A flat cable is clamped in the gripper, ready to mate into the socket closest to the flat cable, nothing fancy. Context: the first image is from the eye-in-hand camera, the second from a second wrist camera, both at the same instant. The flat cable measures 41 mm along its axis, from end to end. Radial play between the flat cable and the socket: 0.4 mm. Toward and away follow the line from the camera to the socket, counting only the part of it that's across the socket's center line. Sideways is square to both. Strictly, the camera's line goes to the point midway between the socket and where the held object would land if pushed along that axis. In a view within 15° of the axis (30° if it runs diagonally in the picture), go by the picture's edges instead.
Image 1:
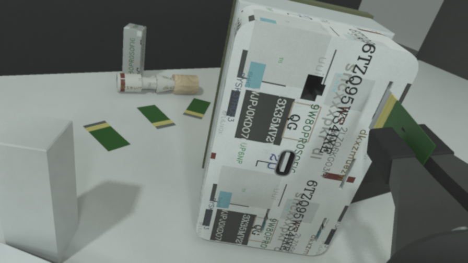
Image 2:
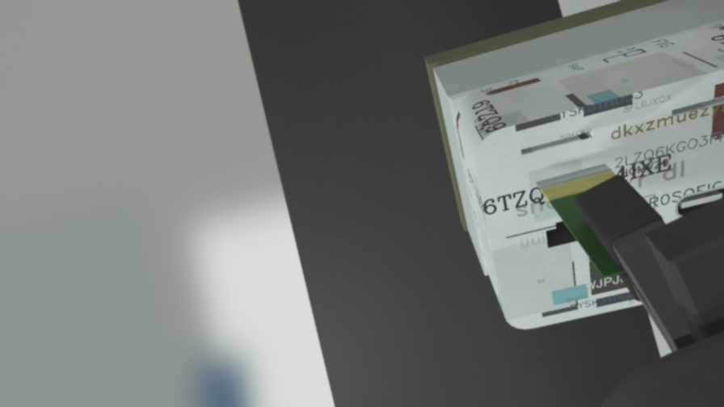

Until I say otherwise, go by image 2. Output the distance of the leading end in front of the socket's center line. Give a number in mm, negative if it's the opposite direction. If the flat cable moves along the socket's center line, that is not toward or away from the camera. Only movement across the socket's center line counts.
-4.7
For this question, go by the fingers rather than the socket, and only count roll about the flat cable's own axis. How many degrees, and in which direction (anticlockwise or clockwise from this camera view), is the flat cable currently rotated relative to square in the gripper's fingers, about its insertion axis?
18°, clockwise
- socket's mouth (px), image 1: (382, 102)
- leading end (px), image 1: (378, 109)
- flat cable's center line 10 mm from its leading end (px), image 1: (386, 120)
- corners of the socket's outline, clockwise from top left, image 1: (390, 81), (393, 82), (374, 121), (371, 120)
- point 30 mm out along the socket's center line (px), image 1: (411, 136)
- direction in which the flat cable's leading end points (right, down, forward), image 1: [0.04, -0.53, 0.85]
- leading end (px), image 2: (570, 173)
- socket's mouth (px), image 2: (556, 143)
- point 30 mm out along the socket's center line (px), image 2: (600, 194)
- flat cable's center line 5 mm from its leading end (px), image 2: (577, 182)
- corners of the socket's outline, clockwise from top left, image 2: (521, 150), (591, 131), (591, 136), (522, 154)
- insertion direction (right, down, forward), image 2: [-0.02, -0.51, 0.86]
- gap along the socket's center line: 9.3 mm
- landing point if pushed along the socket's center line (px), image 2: (558, 159)
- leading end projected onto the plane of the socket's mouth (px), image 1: (370, 99)
